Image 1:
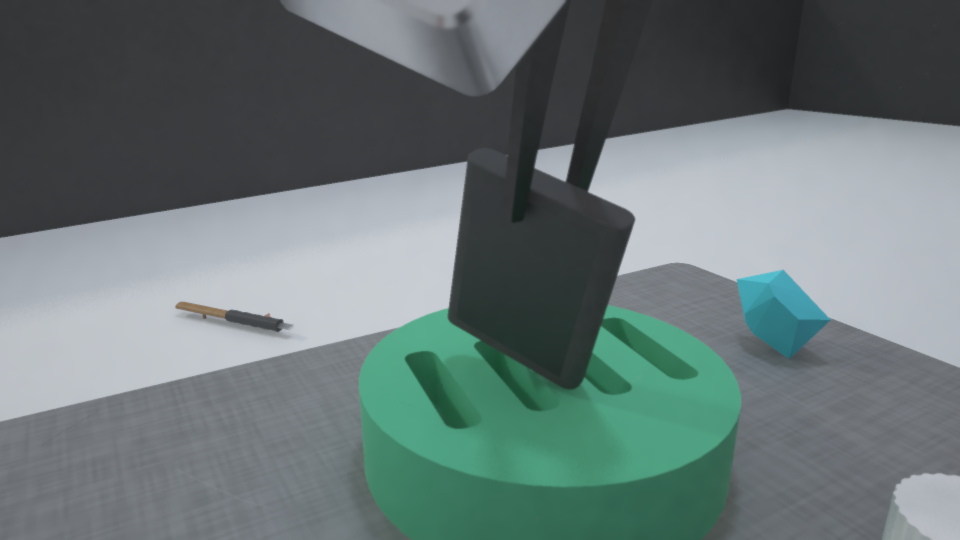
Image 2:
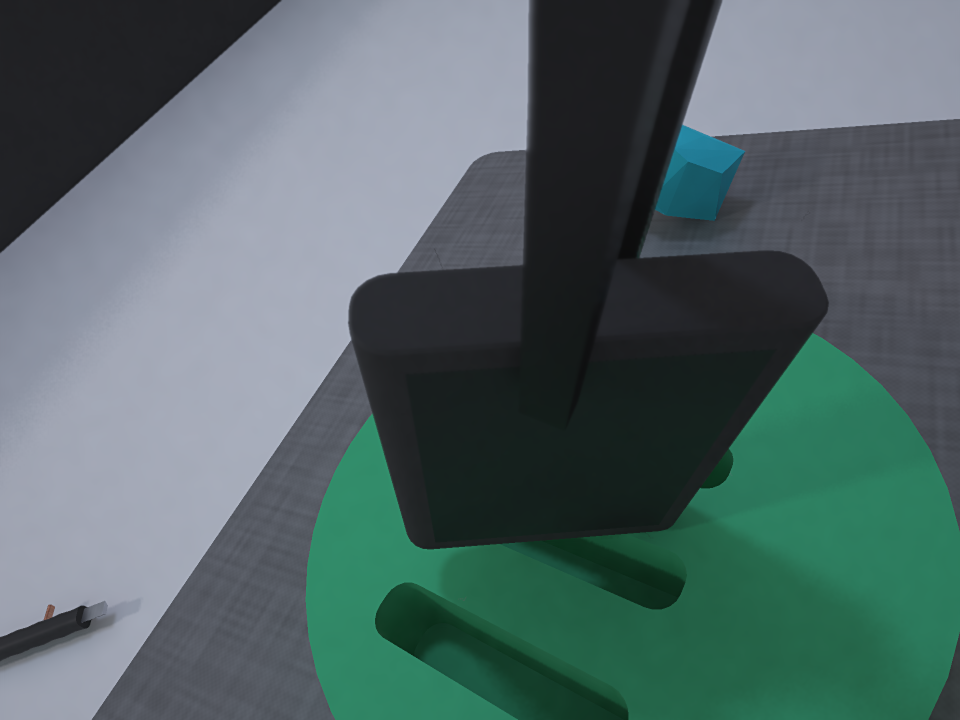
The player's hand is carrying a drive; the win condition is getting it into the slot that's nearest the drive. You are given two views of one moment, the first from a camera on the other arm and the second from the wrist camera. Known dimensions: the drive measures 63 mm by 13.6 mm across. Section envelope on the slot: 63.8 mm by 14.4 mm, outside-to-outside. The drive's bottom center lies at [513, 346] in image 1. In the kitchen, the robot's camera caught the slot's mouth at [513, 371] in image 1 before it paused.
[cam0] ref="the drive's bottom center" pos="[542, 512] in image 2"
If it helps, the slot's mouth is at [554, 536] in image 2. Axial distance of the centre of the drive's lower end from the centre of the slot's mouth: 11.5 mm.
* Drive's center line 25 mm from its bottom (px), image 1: [523, 301]
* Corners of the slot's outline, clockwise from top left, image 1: [469, 342], [499, 337], [565, 406], [531, 413]
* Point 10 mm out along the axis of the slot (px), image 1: [513, 349]
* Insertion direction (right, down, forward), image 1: [0.00, 0.94, 0.34]
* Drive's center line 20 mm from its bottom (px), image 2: [549, 477]
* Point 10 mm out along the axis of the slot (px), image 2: [545, 515]
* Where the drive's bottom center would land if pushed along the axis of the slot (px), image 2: [553, 536]
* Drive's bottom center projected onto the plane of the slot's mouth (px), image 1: [512, 371]

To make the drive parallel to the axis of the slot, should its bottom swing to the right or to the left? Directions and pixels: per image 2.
Right

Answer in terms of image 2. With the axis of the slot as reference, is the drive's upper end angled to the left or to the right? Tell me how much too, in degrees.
Right, 13 deg

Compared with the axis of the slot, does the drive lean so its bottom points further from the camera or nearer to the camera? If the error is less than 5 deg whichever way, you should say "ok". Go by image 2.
Further

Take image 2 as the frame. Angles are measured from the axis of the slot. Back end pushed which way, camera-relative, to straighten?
Away from the camera.

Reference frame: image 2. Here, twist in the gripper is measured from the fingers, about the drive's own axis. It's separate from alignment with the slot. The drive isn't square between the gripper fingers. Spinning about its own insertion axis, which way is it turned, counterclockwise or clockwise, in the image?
counterclockwise

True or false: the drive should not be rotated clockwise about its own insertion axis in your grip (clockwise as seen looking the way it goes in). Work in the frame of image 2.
False

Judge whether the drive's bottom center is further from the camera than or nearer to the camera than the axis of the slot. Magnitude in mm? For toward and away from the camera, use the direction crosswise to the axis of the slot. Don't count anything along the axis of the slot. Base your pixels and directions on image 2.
Further, 0.2 mm

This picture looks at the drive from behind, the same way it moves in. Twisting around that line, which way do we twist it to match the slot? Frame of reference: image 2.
Clockwise.
